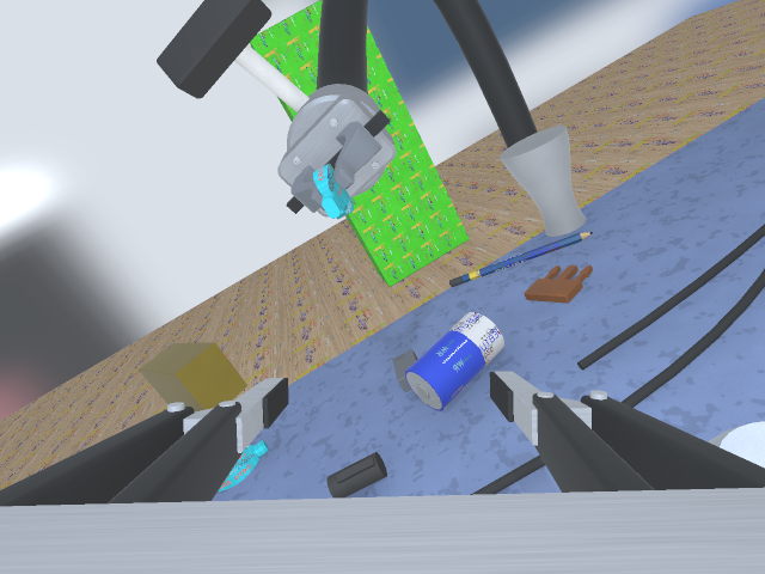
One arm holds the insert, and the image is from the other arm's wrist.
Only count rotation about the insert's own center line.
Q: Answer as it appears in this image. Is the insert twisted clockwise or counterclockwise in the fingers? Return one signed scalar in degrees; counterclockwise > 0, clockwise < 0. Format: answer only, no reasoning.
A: -15.3
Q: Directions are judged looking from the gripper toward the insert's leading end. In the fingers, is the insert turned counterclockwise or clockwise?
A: Counterclockwise
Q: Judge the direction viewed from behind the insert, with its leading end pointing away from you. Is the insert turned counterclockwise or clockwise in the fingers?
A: Counterclockwise
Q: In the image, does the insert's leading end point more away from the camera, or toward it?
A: Toward
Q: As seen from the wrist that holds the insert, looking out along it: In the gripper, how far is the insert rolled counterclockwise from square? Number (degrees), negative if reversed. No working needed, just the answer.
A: +15.3
